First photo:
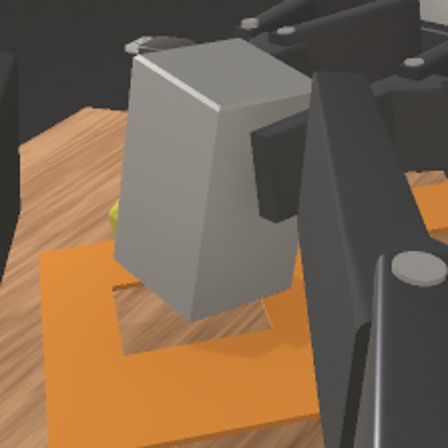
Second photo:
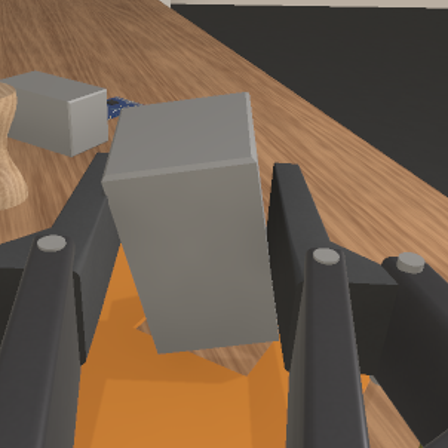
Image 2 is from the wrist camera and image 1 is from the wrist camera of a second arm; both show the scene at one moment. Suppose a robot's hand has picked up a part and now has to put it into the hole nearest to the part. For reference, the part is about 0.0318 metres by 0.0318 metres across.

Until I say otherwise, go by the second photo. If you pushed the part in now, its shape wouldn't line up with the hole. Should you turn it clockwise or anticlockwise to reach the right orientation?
Turn it clockwise.

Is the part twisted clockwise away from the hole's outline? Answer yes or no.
No

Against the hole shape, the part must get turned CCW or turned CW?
CW

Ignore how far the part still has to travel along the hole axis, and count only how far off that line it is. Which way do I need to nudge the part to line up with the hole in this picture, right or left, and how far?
Right, 0.7 mm

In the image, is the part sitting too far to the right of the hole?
No

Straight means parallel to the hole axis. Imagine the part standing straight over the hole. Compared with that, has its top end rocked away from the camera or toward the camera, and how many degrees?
Toward the camera, 9 degrees.

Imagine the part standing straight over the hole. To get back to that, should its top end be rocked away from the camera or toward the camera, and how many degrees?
Away from the camera, 9 degrees.

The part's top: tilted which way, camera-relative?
Toward the camera.

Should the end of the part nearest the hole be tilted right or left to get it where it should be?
left

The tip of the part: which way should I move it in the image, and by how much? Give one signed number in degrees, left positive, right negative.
11°

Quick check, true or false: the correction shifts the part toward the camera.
False
